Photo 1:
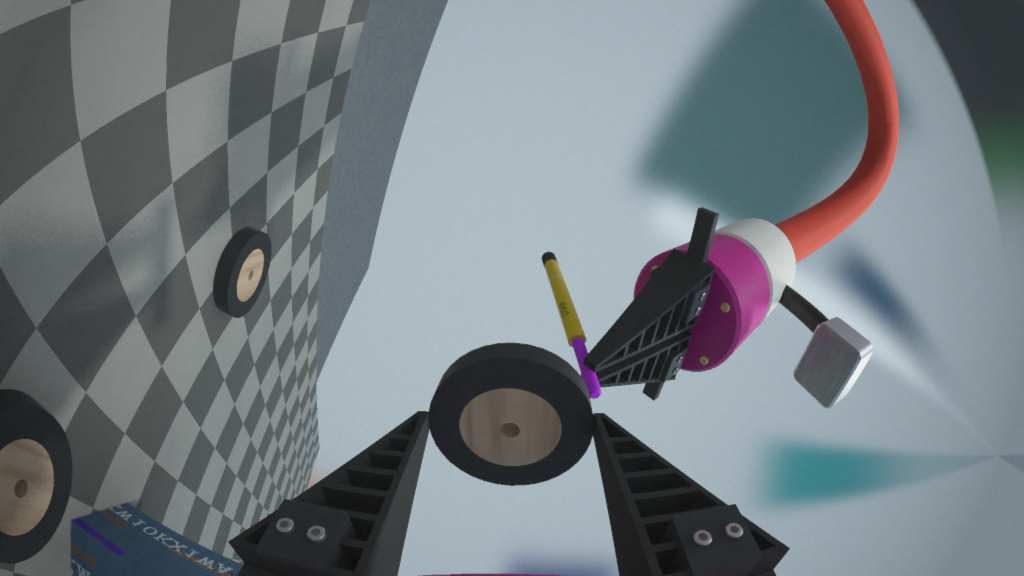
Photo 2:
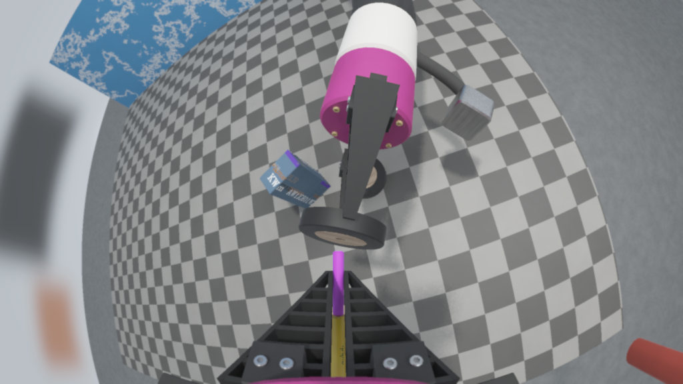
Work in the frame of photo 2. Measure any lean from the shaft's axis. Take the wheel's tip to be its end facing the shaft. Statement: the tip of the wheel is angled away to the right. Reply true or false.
false
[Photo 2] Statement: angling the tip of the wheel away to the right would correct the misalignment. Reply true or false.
true
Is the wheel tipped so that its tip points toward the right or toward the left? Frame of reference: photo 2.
Its tip points toward the left.
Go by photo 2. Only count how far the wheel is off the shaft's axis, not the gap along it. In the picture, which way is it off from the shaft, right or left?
right
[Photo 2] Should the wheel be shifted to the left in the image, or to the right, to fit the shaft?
It should be shifted to the left.
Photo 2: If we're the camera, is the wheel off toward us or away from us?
away from us
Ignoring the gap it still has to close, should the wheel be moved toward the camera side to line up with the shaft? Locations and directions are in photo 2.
Yes
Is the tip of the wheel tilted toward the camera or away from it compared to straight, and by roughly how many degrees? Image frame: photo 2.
Toward the camera, 9°
